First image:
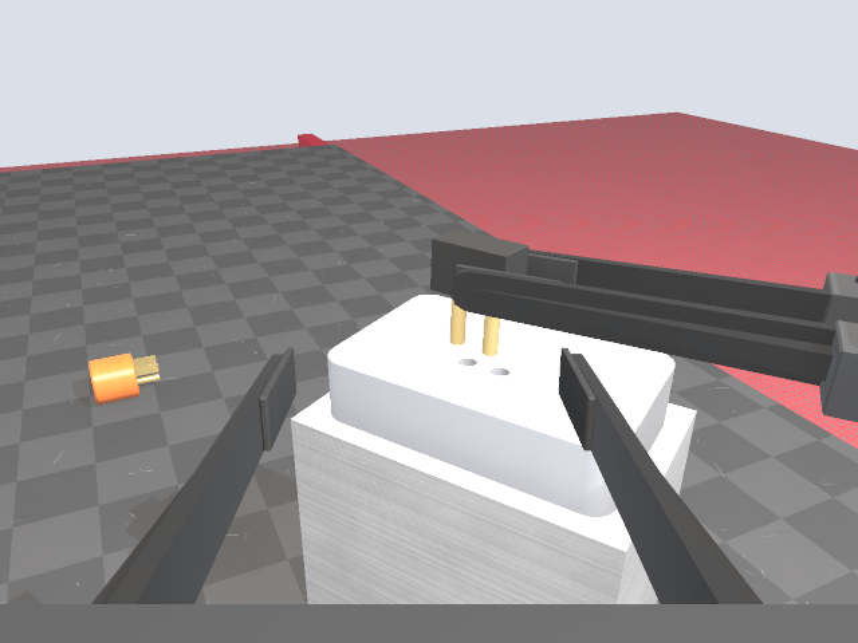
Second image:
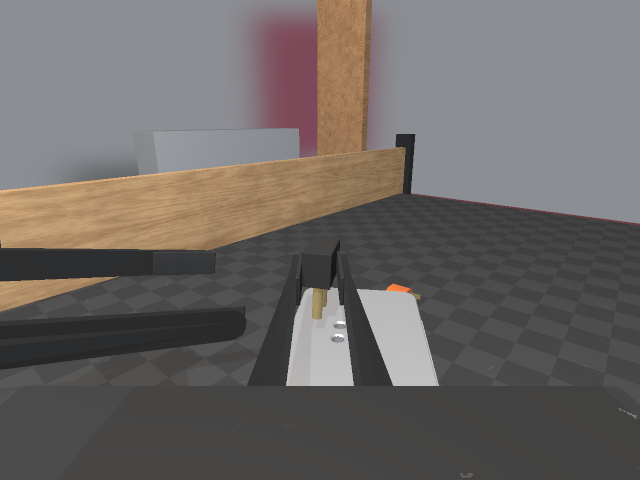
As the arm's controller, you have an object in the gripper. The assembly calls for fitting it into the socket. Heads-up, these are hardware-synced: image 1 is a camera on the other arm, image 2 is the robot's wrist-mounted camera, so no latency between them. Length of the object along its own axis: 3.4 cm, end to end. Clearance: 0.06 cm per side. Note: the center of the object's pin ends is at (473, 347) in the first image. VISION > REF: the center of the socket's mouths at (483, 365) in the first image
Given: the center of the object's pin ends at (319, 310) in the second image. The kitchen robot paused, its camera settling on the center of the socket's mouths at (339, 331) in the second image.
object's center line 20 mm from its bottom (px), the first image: (477, 287)
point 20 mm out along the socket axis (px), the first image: (486, 310)
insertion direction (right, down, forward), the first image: [-0.01, 0.90, 0.44]
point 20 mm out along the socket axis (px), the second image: (339, 294)
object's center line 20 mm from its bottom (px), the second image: (321, 272)
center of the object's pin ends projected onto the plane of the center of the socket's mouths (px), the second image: (319, 331)
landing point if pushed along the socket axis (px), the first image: (471, 378)

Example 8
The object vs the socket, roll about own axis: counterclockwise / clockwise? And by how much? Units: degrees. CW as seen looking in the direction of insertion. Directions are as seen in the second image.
4 deg clockwise

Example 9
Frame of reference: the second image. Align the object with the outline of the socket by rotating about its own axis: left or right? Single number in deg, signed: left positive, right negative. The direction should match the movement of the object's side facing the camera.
-4

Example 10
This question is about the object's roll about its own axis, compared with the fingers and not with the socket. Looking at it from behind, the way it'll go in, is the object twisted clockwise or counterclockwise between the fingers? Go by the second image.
clockwise

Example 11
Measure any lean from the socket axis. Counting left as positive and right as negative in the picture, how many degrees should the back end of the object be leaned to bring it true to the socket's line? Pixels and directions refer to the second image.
2°

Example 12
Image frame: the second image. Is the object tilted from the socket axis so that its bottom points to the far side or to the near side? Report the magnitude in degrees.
0 deg

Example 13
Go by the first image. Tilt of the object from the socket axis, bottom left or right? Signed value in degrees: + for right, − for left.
-1
